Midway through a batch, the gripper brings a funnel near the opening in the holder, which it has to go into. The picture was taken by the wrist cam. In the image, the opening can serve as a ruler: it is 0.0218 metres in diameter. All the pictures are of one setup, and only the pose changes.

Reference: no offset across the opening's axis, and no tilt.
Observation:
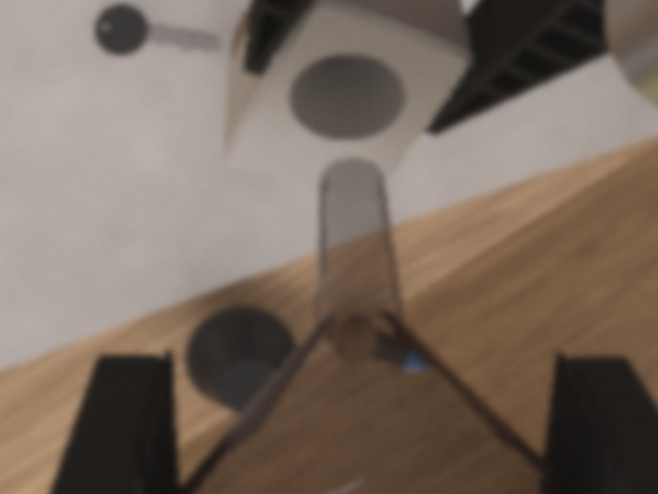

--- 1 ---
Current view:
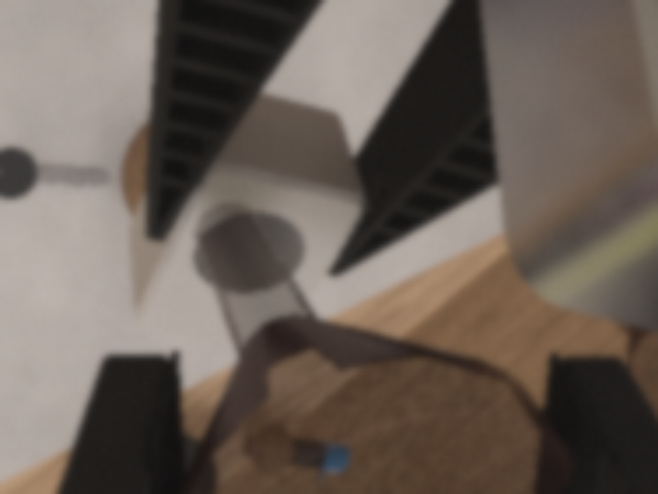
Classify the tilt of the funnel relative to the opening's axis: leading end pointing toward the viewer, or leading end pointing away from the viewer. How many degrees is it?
Away, 5.1 degrees
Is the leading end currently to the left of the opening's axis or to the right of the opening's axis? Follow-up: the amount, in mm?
Left, 4 mm
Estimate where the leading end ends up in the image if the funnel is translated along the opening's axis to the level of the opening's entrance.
[220, 199]
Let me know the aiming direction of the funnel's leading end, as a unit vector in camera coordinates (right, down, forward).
[-0.31, -0.70, 0.65]
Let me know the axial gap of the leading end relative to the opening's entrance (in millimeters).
8 mm

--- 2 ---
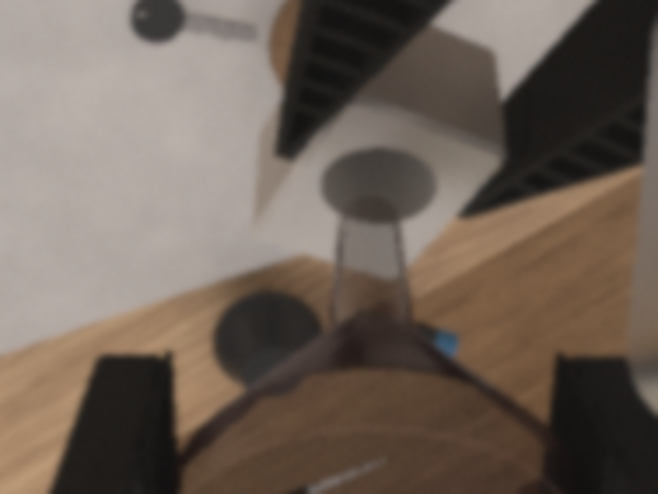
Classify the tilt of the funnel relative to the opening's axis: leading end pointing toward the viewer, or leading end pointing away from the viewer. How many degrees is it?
Away, 14.9 degrees
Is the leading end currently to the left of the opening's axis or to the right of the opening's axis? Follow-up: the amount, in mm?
Left, 2 mm
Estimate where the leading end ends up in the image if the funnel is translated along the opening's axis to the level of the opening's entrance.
[369, 183]
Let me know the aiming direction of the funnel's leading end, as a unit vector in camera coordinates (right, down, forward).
[0.05, -0.73, 0.68]
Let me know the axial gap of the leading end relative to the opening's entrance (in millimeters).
9 mm
